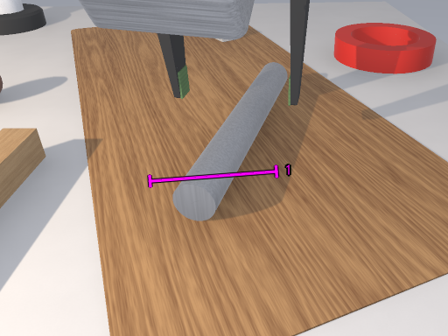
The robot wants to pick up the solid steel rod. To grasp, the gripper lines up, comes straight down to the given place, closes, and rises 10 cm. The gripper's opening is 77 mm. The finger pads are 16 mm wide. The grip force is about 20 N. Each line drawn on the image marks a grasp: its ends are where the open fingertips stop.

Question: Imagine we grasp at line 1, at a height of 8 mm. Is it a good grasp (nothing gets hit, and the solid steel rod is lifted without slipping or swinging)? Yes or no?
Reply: No
